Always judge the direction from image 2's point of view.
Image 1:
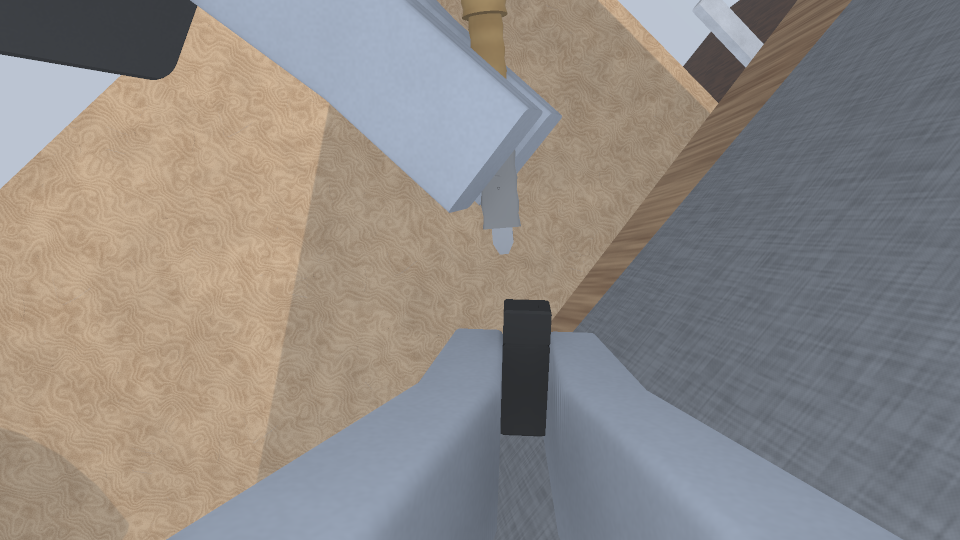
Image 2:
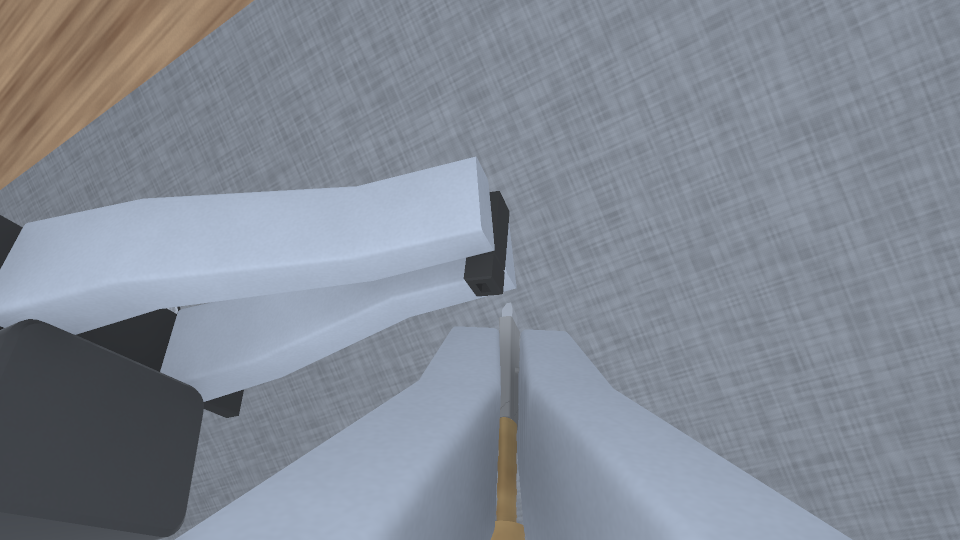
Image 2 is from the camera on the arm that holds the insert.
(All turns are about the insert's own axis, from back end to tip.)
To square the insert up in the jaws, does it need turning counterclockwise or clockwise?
clockwise
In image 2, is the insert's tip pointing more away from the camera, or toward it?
away
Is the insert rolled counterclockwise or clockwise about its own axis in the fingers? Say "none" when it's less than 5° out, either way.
counterclockwise
